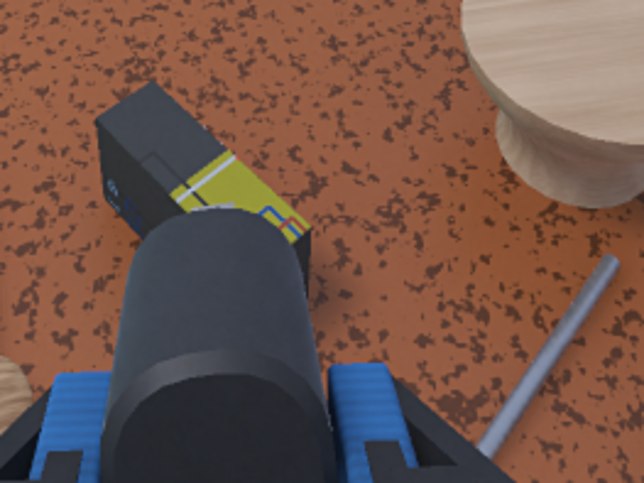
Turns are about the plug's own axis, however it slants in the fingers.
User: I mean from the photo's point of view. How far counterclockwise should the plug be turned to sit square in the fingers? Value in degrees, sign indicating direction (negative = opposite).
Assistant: -6

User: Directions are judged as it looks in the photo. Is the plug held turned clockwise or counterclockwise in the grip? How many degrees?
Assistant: Counterclockwise, 6°

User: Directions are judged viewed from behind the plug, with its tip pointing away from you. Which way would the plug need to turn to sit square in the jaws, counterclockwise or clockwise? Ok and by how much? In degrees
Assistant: Clockwise, 6°
